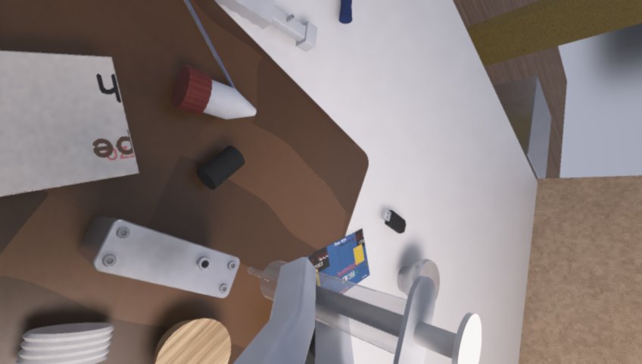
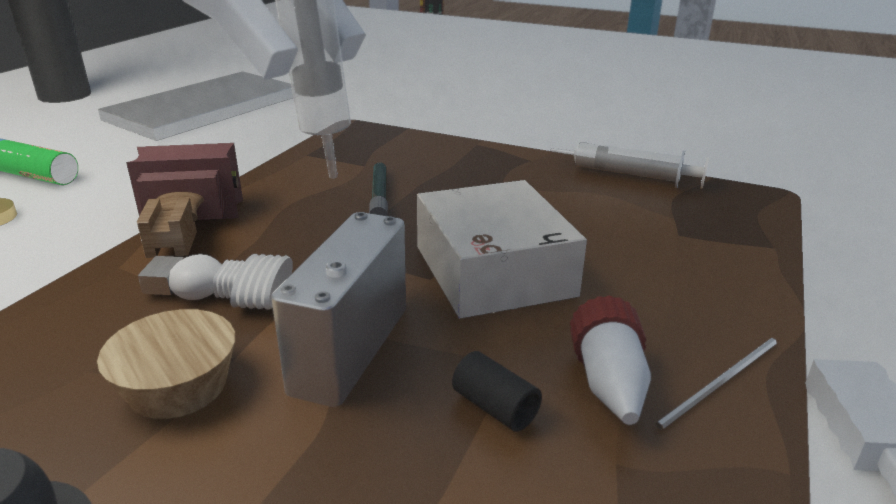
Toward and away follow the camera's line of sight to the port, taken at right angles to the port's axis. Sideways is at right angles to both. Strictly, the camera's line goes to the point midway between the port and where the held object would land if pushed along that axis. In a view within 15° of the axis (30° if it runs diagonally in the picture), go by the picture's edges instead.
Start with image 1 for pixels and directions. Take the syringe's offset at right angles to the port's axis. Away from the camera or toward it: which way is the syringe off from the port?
away
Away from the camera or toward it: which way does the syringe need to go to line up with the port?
toward
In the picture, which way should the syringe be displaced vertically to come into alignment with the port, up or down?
Down
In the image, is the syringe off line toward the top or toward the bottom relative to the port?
Toward the top
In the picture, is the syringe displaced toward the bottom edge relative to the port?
No
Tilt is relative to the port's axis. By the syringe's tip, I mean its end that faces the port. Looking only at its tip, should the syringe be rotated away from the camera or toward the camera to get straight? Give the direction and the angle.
Away from the camera, 5°
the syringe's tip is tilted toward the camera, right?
yes
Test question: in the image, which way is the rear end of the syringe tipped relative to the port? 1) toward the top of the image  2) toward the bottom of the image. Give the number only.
2
